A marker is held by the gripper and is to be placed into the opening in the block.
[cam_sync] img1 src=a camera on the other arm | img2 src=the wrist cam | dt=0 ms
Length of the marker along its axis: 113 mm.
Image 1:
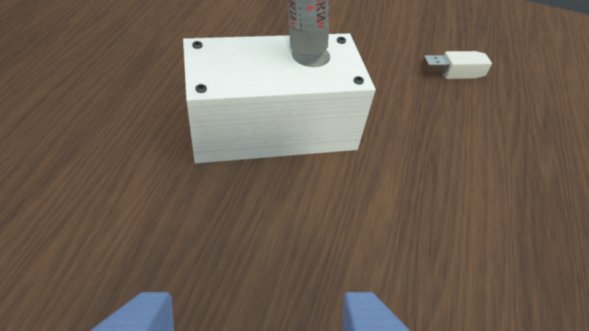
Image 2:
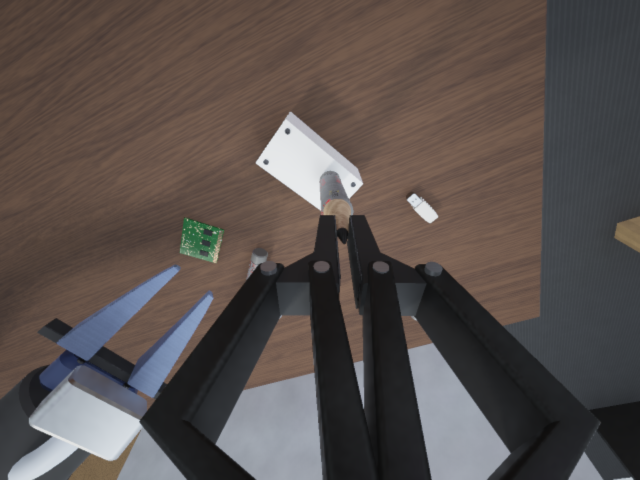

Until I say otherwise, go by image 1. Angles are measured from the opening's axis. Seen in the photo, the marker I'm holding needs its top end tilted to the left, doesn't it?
No
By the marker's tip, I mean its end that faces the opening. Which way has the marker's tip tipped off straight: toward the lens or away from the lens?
Toward the lens, by 6°.
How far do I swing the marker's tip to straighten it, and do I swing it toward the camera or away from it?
6°, away from the camera
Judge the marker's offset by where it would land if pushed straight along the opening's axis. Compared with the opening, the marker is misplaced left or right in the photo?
Left
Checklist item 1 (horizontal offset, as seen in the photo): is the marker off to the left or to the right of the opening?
Left
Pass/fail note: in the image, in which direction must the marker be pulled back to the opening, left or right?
Right
